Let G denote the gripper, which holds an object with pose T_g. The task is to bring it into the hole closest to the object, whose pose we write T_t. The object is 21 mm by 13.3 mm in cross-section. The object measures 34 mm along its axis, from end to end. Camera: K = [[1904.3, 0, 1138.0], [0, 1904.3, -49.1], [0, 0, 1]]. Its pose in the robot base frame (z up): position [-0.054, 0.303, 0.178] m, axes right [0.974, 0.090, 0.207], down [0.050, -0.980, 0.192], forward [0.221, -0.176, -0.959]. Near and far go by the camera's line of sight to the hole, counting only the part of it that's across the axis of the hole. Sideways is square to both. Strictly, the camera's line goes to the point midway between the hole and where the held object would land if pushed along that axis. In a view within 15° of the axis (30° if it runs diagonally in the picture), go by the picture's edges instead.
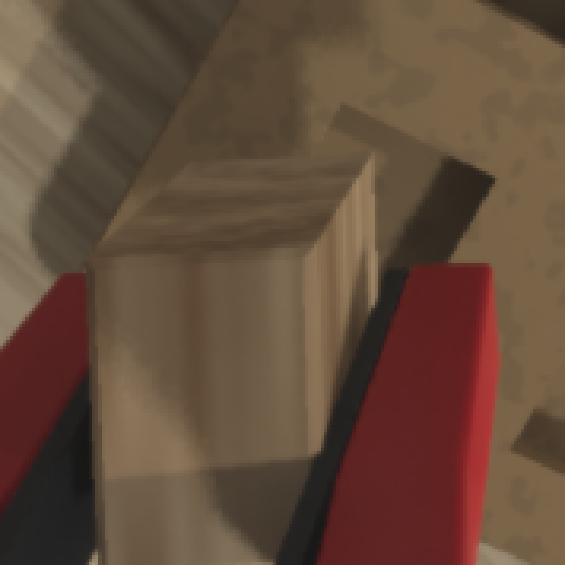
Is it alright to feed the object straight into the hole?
Not yet. Swing the object's rear end 7° to the far side, pivoting on its tip. Roll it 30° clockwise, as seen from its rear end. Shift the object 3.3 mm right. Then push it straight in.

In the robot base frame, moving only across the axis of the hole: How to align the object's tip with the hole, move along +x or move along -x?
+x

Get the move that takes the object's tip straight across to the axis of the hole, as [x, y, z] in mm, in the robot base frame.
[2.9, -1.8, 0.0]

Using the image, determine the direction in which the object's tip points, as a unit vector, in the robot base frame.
[-0.05, -0.11, -0.99]
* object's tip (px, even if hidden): (288, 284)
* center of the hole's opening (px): (357, 247)
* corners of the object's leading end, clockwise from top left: (202, 167), (365, 160), (372, 398), (211, 410)
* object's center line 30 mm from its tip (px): (216, 399)
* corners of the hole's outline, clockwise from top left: (342, 101), (497, 178), (373, 389), (215, 318)
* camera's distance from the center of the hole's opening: 18.3 cm
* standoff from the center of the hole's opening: 13.8 mm
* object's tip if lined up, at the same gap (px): (326, 305)
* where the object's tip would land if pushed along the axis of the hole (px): (323, 228)
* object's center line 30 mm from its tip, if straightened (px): (188, 449)
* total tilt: 7°
